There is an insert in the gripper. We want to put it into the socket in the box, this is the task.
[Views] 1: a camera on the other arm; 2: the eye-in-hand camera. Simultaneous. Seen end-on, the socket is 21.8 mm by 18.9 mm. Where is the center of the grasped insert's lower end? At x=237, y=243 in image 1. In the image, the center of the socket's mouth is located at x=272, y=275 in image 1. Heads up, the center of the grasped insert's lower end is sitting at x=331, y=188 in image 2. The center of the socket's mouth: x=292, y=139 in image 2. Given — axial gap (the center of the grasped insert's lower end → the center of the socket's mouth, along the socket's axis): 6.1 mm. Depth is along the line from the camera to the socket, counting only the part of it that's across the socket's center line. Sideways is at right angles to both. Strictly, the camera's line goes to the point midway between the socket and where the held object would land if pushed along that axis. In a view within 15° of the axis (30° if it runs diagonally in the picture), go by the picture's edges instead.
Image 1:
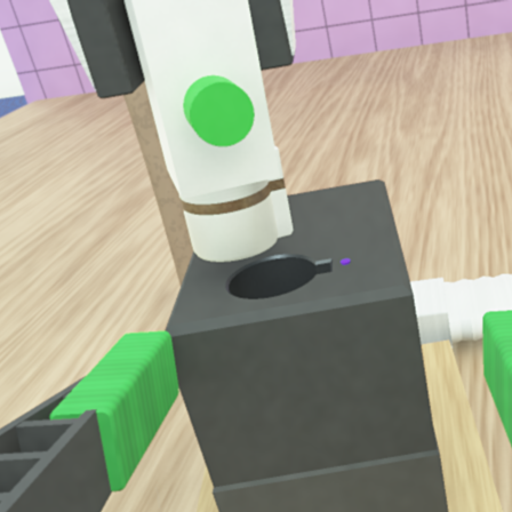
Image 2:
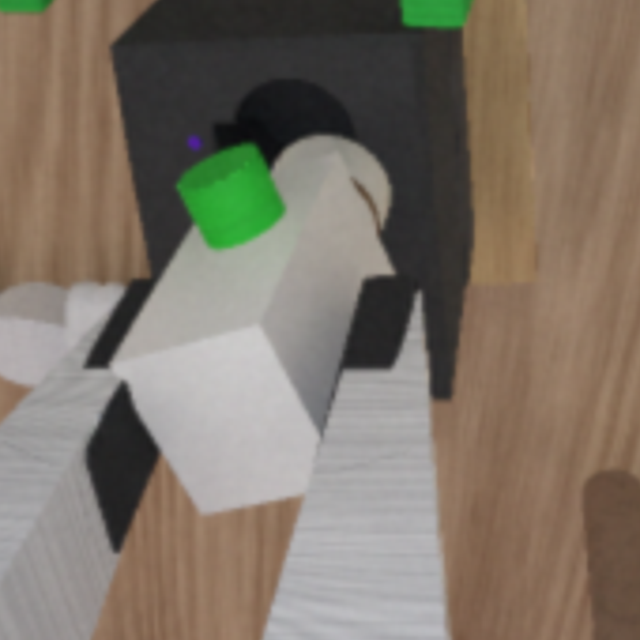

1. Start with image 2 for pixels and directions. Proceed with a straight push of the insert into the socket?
Not yet. Roll the insert 17° clockwise, as seen from its back end. Move the insert 8.3 mm left and 1.9 mm toward the camera. Then slide it straight in.
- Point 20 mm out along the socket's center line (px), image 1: x=249, y=186
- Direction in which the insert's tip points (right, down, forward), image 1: [0.12, 0.88, 0.45]
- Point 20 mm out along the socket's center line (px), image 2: x=264, y=197
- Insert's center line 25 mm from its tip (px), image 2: x=293, y=273
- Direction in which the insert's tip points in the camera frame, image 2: [0.03, -0.42, 0.91]
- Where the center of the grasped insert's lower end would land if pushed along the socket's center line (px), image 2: x=337, y=171
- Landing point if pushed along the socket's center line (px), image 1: x=243, y=269
